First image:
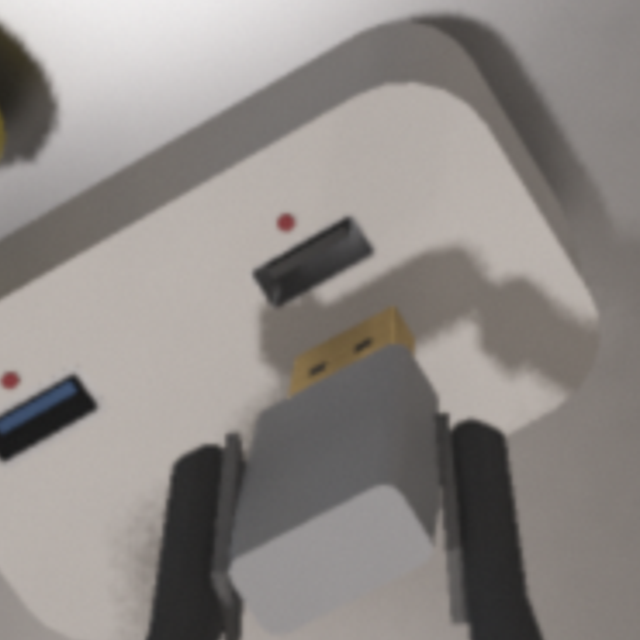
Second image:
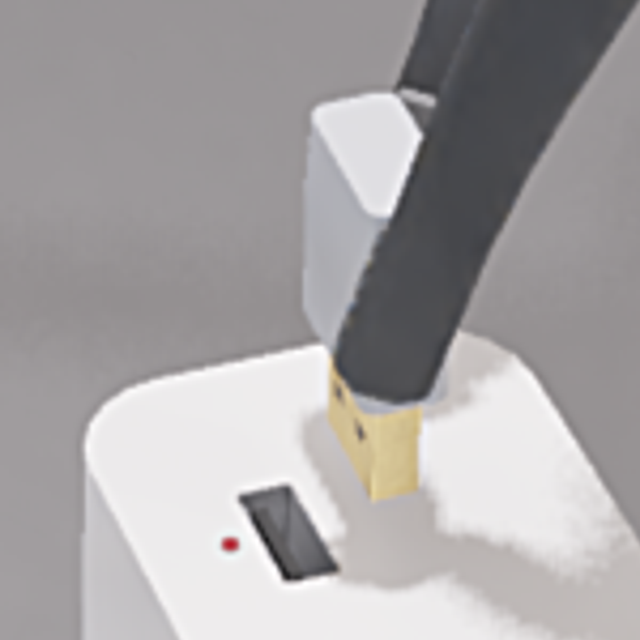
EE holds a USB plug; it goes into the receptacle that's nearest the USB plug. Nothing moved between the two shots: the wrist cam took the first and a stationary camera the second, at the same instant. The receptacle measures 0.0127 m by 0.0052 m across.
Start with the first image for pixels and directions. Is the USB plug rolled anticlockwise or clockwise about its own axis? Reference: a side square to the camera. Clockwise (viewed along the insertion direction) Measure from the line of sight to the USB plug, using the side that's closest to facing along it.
anticlockwise
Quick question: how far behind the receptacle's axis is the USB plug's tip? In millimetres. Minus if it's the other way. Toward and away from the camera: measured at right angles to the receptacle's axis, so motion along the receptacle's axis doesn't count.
+6
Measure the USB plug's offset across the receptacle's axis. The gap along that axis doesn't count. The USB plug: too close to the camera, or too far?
Too far
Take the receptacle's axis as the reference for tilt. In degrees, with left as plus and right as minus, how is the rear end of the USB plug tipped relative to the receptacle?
+2°
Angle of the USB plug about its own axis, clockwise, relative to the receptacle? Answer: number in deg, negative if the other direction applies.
+1
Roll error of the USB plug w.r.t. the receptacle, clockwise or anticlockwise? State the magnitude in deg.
1° clockwise
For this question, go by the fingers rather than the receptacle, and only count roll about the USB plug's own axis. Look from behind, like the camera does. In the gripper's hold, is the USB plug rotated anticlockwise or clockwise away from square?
It's rotated anticlockwise by 25 degrees.
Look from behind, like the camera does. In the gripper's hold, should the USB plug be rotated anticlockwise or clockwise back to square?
It should be rotated clockwise by 25 degrees.
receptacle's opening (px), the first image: (312, 262)
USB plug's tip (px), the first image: (355, 347)
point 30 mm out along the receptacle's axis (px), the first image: (296, 414)
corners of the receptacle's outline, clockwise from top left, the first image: (249, 272), (350, 214), (375, 252), (274, 310)
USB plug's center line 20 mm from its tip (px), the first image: (342, 457)
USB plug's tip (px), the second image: (371, 454)
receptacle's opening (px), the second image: (287, 533)
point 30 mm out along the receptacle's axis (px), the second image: (299, 269)
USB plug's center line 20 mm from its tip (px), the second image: (378, 283)
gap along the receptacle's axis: 7 mm
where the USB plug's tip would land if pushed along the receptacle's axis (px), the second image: (368, 510)
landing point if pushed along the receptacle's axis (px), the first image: (355, 317)
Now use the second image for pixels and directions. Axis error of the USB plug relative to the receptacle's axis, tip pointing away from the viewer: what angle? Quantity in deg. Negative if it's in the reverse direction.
+2
